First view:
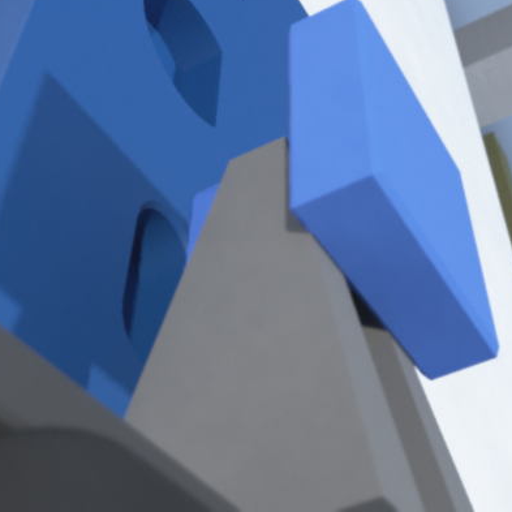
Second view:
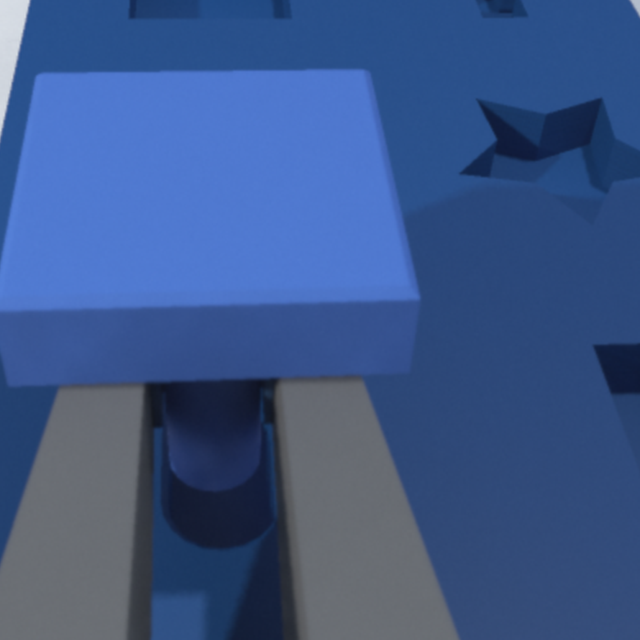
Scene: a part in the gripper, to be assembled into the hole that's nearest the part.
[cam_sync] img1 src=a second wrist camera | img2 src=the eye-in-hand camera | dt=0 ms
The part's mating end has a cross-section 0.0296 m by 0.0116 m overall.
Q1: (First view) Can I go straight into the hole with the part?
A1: Yes. It's lined up and straight, so slide it straight in.
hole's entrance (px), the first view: (162, 285)
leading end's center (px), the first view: (203, 265)
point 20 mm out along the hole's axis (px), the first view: (267, 242)
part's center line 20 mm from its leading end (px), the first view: (311, 220)
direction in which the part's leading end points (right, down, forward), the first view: [-0.89, 0.37, 0.25]
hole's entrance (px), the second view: (222, 443)
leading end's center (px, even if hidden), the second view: (214, 406)
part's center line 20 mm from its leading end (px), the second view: (210, 299)
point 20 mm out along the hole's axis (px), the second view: (220, 345)
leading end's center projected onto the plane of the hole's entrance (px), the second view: (215, 447)
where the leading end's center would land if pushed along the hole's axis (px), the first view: (158, 284)
